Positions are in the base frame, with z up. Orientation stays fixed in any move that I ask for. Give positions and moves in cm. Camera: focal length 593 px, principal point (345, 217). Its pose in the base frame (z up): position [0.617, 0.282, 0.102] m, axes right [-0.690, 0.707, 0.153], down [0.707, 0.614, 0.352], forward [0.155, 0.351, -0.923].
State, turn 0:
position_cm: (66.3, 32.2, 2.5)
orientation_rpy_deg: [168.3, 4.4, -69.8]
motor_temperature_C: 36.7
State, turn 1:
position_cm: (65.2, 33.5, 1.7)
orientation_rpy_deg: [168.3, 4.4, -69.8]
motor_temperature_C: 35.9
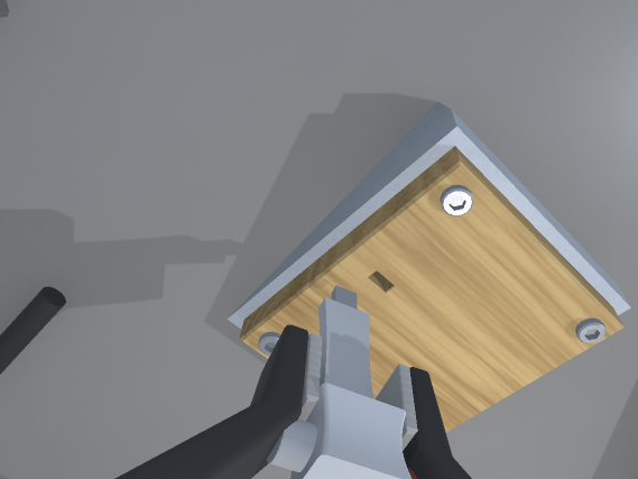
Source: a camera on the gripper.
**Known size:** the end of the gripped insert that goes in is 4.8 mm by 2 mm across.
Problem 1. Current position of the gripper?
(65.2, 33.5, 1.7)
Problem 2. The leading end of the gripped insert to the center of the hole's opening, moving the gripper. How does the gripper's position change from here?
(-0.6, 0.5, -0.2)
